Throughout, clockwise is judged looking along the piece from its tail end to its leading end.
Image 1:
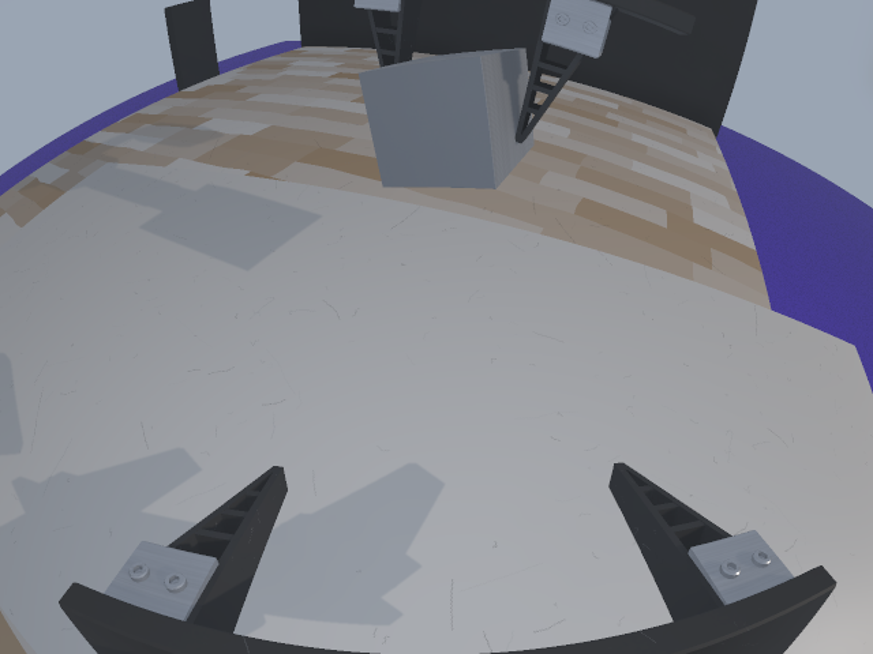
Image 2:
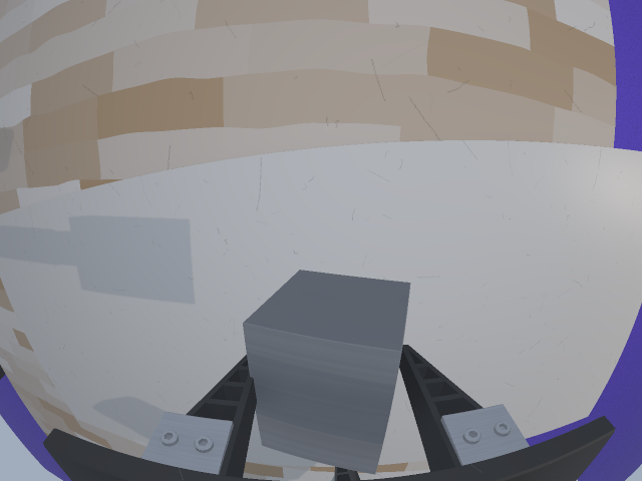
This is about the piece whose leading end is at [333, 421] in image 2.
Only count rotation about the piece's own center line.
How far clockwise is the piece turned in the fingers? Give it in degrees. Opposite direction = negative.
19
